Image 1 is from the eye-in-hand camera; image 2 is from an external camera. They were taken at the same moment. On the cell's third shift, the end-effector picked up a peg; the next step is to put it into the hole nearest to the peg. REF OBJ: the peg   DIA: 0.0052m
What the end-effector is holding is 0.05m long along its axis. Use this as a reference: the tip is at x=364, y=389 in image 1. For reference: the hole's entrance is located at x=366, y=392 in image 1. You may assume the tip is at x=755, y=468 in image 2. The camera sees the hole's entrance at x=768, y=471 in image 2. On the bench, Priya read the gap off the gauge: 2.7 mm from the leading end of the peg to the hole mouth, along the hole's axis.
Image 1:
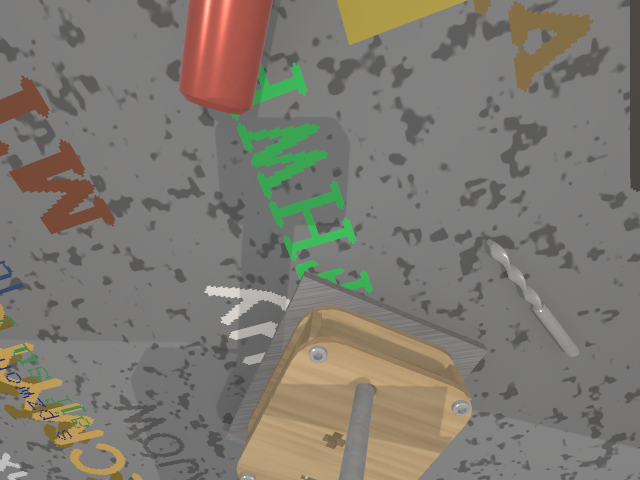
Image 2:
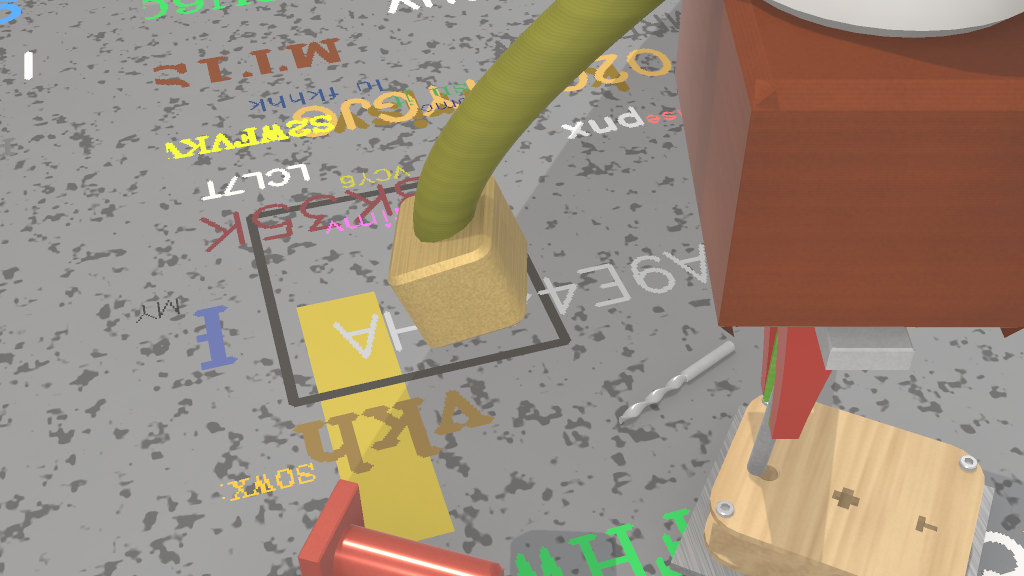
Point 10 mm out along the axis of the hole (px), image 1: x=369, y=423
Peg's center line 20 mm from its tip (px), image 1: x=353, y=460
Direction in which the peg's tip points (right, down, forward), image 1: [0.22, -0.38, 0.90]
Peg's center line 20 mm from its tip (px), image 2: x=768, y=432
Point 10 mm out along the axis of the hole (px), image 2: x=773, y=448
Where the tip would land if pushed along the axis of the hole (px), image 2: x=754, y=474
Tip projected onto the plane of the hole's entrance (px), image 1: x=364, y=381
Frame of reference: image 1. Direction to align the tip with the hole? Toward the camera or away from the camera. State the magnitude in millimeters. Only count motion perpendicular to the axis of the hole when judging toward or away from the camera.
Away, 4.0 mm
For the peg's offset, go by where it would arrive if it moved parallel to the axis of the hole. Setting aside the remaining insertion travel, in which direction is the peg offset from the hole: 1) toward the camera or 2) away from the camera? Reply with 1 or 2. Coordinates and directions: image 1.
1
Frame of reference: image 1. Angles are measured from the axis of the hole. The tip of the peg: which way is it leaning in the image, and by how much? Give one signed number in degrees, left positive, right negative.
-11°
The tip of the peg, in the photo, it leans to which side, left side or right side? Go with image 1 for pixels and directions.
right
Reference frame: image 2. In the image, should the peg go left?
No
